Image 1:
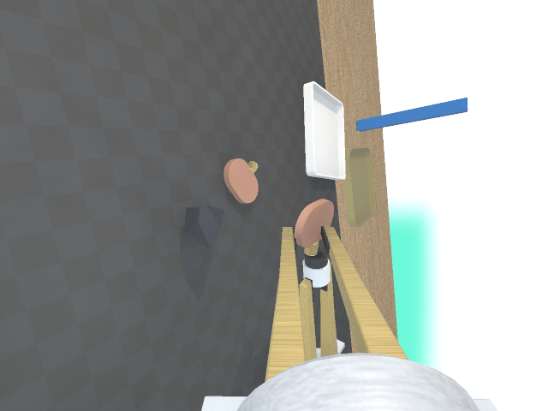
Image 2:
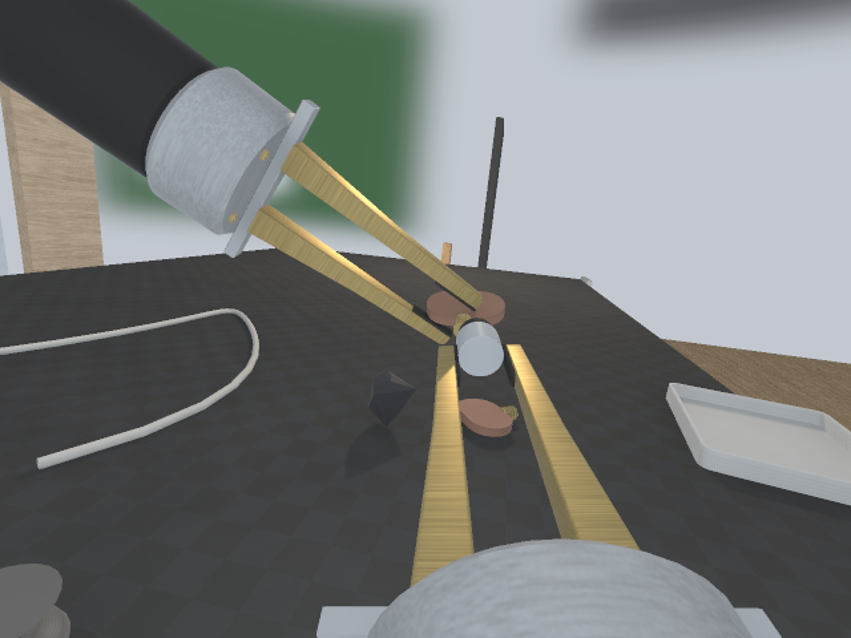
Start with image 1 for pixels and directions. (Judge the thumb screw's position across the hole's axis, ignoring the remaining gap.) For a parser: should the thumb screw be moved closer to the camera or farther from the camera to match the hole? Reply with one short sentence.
It should be moved farther from the camera.
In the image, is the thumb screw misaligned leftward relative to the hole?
Yes
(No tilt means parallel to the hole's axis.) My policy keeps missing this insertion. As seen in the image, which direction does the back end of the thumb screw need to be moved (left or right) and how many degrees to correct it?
Left, 10 degrees
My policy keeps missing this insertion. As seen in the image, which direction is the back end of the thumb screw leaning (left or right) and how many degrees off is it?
Right, 10 degrees
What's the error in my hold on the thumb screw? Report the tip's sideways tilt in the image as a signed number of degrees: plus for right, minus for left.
-10°
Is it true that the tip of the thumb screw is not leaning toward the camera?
No
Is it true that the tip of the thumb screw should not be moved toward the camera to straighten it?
Yes
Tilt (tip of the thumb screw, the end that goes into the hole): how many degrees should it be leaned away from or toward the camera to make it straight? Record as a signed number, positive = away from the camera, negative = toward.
2°
